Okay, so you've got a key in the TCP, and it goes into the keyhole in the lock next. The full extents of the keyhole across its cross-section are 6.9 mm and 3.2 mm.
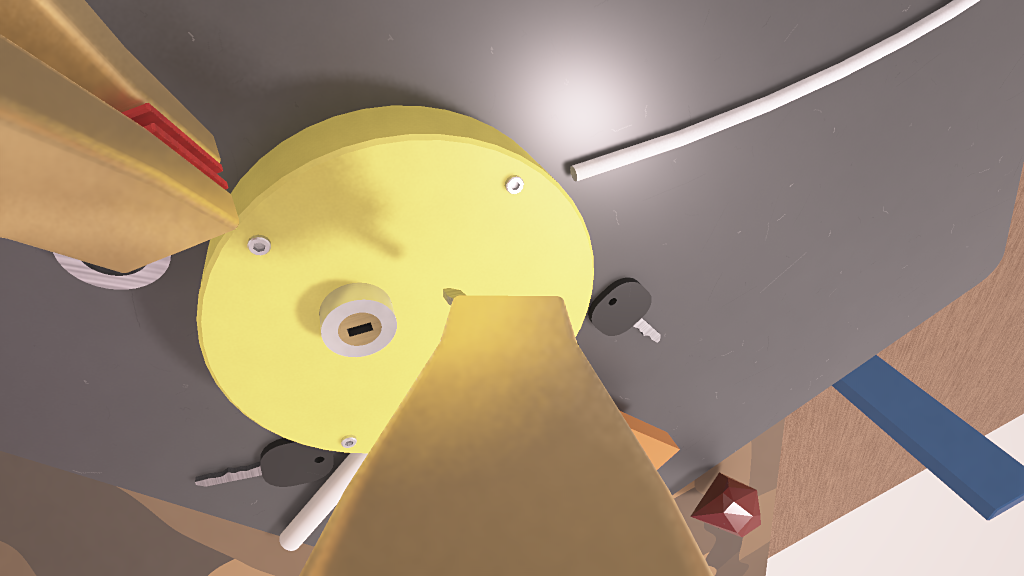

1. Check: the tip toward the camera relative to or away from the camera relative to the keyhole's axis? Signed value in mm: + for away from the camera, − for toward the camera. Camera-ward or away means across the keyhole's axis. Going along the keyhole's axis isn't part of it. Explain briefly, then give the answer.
Tip at (446, 292), keyhole at (360, 329)
Gap along the axis ≈ 6.7 mm
Pushed straight in, it lands at (440, 279)
Its miss has a component of 25.3 px toward the camera
Scale that way ≈ 2.76 px/mm
Offset = 25.3 / 2.76 = 9.2 mm
Answer: -9.2
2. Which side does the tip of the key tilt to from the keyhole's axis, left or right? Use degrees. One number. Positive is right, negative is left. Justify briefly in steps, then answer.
Tip at (446, 292)
10 mm back along its center line: (460, 305)
If it were straight, that would be at (455, 314)
The difference has a component of 6.7 px right
At about 3.84 px/mm, that's 6.7 / 3.84 = 1.7 mm
Its tail end leans asin(1.7 / 10) = 10° that way, so its tip points left
Answer: -10
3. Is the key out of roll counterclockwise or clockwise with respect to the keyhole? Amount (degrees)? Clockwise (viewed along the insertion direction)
clockwise, 11°
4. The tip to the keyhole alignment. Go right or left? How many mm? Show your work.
Tip at (446, 292), keyhole at (360, 329)
Gap along the axis ≈ 6.7 mm
Pushed straight in, it lands at (440, 279)
Its miss has a component of 91.4 px right
Scale that way ≈ 3.58 px/mm
Offset = 91.4 / 3.58 = 25.5 mm
Answer: left, 25.5 mm
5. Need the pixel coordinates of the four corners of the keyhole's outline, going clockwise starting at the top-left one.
(346, 328), (370, 322), (373, 330), (349, 336)
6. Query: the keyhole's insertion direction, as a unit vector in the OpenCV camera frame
[-0.34, -0.56, 0.75]
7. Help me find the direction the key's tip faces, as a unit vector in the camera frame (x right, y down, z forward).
[-0.48, -0.34, 0.81]
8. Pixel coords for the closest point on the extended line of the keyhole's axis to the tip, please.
(363, 344)
